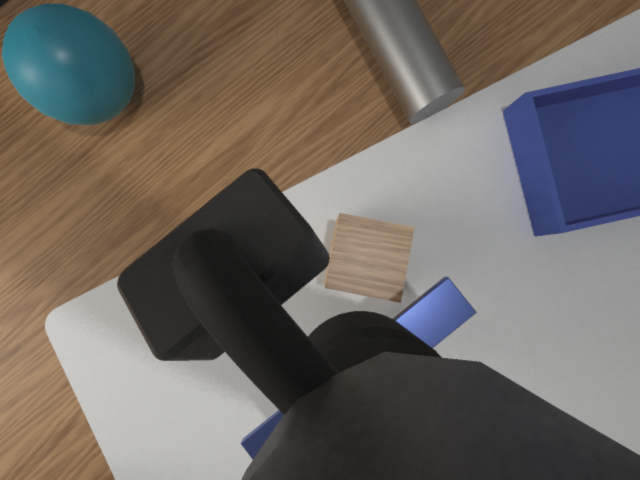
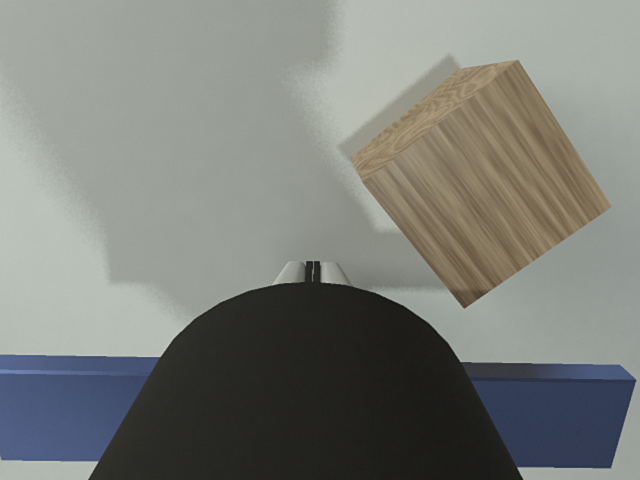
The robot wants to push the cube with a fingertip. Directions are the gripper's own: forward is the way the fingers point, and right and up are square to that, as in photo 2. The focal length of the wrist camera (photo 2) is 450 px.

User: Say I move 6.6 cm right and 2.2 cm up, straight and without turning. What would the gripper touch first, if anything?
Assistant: The cube

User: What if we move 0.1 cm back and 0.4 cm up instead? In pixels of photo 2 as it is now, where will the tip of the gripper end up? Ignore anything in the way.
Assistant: [313, 271]

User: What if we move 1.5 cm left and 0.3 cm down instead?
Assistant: [270, 288]

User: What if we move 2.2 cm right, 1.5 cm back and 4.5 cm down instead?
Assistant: [373, 421]

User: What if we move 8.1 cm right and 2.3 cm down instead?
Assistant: [536, 344]

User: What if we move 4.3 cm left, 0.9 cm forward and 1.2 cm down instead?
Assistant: [194, 300]
